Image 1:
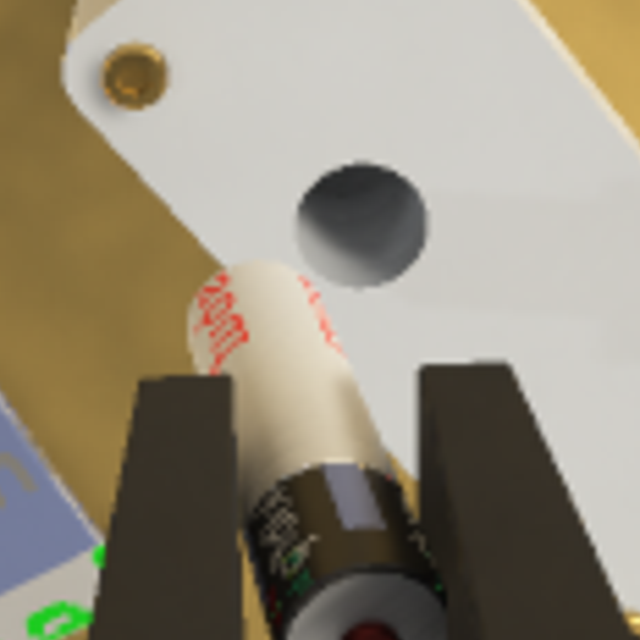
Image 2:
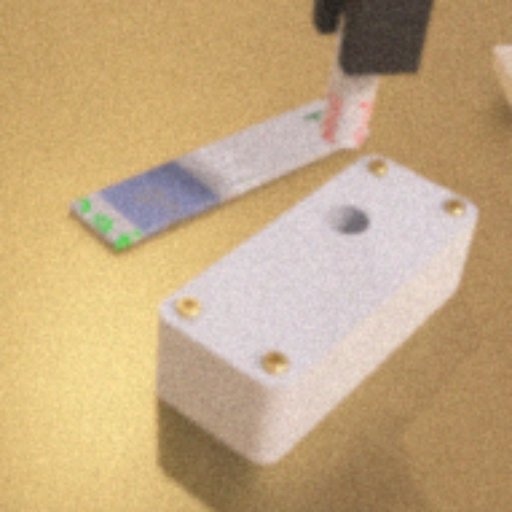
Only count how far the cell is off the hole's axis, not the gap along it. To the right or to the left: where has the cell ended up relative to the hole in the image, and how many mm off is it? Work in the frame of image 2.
To the left, 4.5 mm
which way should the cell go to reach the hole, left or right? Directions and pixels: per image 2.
right
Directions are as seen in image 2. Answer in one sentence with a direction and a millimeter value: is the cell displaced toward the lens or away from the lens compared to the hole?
It is displaced 8.3 mm away from the lens.
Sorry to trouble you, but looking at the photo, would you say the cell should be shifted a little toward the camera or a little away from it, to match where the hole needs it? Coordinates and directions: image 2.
toward
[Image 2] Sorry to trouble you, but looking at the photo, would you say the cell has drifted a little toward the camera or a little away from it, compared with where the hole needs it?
away
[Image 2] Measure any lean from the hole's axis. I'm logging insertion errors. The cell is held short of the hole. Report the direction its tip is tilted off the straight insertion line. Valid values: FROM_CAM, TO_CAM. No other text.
FROM_CAM
